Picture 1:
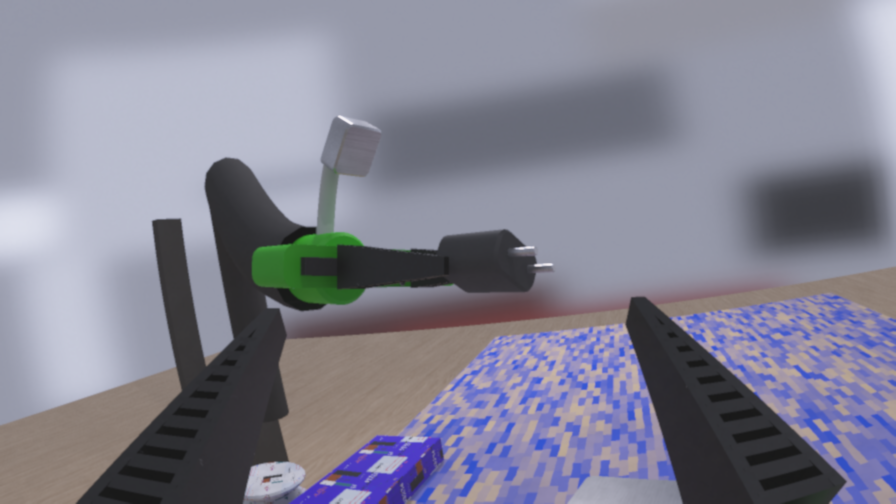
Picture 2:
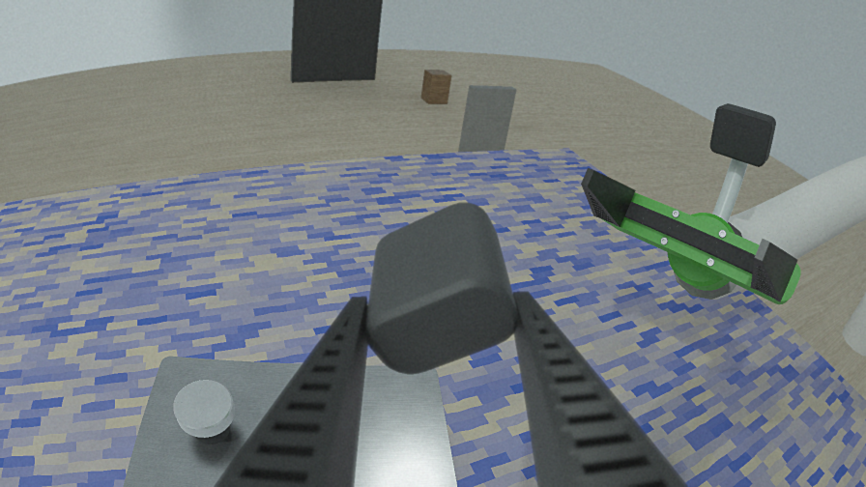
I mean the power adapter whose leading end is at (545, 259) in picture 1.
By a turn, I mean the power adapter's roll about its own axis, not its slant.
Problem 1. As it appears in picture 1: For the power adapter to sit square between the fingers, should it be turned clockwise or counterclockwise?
Counterclockwise

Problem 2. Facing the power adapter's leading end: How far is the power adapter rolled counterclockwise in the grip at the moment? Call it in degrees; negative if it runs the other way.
-25
